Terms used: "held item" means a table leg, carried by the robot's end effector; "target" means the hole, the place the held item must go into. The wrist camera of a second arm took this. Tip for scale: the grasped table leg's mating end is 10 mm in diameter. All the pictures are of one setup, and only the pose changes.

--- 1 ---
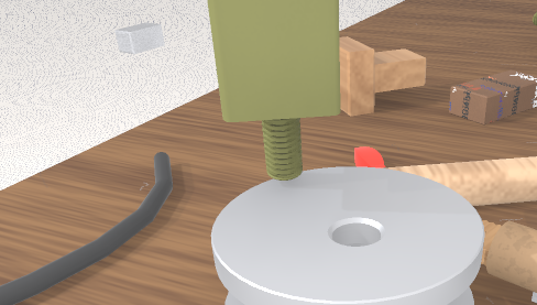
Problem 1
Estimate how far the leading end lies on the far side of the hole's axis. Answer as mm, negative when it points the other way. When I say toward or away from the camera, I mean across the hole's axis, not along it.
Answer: 29.2
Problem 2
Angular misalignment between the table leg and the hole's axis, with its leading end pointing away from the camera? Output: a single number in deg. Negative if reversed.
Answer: 9.0
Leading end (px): [284, 171]
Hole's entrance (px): [356, 231]
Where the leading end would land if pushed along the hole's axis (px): [285, 180]
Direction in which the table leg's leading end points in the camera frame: [-0.02, 0.74, 0.67]

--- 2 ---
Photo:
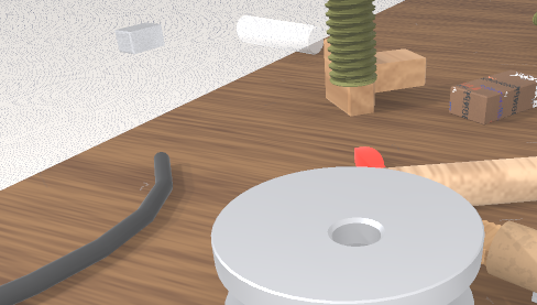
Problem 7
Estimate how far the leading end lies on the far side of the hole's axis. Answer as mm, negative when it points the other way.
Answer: 2.0
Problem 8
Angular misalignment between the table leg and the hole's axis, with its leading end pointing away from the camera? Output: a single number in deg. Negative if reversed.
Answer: -1.1
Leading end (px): [353, 80]
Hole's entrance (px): [356, 231]
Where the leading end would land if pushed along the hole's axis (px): [355, 227]
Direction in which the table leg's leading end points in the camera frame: [0.04, 0.84, 0.53]

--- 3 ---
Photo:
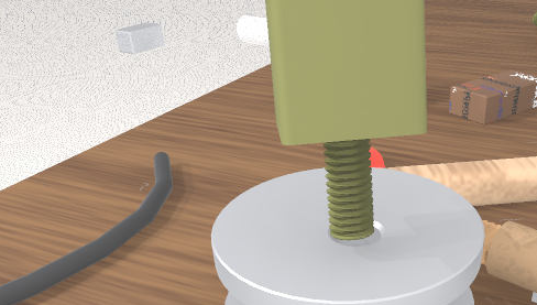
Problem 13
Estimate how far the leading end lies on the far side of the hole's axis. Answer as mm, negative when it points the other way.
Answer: -8.2
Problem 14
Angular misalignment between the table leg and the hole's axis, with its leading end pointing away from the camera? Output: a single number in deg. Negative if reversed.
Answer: -9.9
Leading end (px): [352, 232]
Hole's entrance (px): [356, 231]
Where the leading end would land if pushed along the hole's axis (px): [352, 250]
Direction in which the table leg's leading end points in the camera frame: [0.05, 0.92, 0.40]

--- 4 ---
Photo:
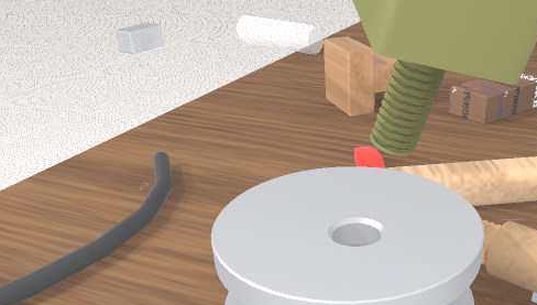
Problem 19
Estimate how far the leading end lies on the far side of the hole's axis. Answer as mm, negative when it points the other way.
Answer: -2.5
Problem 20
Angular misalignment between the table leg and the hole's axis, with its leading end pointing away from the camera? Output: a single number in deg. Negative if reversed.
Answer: 7.6
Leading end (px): [392, 144]
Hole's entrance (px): [356, 231]
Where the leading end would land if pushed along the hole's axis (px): [389, 237]
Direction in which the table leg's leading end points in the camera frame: [-0.28, 0.72, 0.63]

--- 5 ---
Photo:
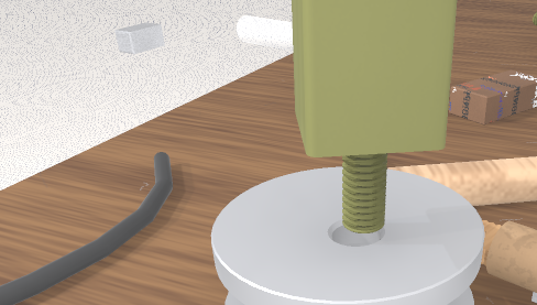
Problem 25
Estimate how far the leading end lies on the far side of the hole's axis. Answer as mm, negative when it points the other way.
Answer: -1.2
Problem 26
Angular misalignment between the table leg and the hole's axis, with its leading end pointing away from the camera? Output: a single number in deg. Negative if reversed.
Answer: 0.5
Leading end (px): [363, 223]
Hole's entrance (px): [356, 231]
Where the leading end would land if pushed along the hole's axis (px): [363, 233]
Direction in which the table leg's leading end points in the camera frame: [-0.01, 0.83, 0.56]

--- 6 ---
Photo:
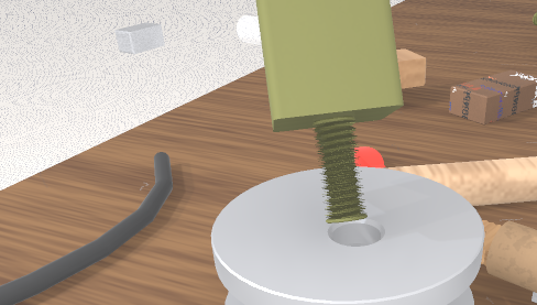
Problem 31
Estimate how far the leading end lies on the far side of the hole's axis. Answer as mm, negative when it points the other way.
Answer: -0.4
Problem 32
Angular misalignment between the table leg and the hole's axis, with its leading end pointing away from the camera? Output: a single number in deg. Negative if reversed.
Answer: -25.0
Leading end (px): [346, 220]
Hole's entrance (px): [356, 231]
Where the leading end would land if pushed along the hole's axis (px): [347, 232]
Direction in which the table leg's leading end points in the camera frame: [0.13, 0.98, 0.15]

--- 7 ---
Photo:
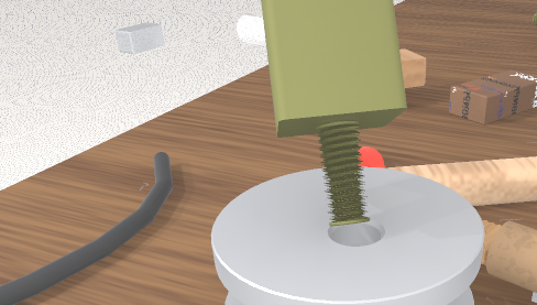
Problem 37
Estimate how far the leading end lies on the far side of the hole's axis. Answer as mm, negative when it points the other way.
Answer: -0.3
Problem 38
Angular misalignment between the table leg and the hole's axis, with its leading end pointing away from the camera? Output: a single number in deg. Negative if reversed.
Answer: -27.5
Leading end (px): [349, 223]
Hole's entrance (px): [356, 231]
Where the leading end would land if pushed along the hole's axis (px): [349, 232]
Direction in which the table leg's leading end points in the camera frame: [0.12, 0.99, 0.10]

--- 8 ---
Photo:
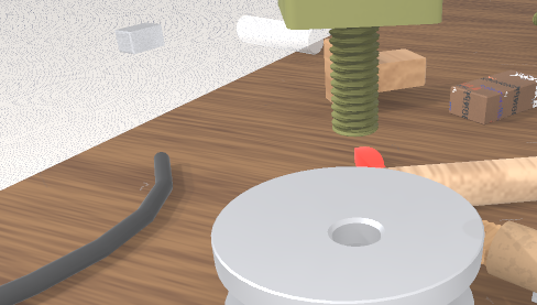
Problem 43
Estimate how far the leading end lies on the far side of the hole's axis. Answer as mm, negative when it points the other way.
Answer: 0.0
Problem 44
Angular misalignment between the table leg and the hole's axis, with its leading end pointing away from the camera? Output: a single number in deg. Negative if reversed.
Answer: 0.0
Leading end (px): [355, 128]
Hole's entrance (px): [356, 231]
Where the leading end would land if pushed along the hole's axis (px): [356, 231]
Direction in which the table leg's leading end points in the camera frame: [0.01, 0.83, 0.55]
